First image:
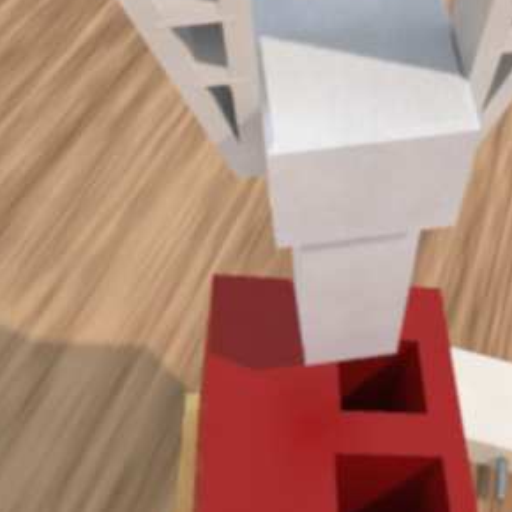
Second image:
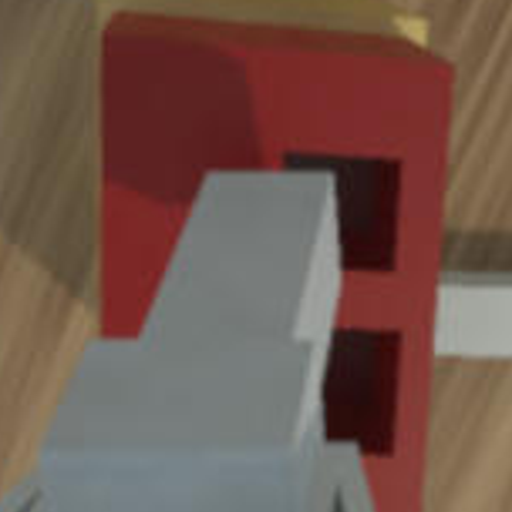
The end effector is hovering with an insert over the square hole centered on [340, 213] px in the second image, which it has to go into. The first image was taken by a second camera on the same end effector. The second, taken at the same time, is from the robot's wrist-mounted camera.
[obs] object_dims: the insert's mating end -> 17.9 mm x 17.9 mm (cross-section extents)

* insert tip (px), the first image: x=344, y=316
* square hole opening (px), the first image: x=380, y=374
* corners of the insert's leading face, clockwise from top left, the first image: x=294, y=282, x=380, y=271, x=396, y=352, x=305, y=365
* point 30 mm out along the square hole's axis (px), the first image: x=411, y=289
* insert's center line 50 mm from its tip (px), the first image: x=350, y=190
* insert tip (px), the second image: x=275, y=229
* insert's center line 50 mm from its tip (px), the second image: x=226, y=397
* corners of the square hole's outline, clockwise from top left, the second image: x=283, y=150, x=402, y=159, x=395, y=273, x=279, y=267
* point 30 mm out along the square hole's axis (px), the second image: x=360, y=251
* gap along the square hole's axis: 19 mm
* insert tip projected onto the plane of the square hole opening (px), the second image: x=269, y=206
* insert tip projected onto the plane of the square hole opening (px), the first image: x=328, y=370
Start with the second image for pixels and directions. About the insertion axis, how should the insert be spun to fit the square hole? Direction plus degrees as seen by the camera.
CW 7°
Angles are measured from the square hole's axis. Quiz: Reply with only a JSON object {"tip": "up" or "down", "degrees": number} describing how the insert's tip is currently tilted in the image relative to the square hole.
{"tip": "up", "degrees": 13}
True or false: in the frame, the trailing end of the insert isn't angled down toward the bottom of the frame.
False
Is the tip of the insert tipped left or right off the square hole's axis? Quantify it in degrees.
right, 11°
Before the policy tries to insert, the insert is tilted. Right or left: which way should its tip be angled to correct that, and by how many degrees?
Left, 11 degrees
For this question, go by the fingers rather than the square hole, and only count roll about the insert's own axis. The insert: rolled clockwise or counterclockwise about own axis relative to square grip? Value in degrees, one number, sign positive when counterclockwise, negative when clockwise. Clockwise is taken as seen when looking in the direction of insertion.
0
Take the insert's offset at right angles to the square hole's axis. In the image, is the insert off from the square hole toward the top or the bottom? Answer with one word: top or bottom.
top
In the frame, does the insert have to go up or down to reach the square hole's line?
It has to go down in the frame.
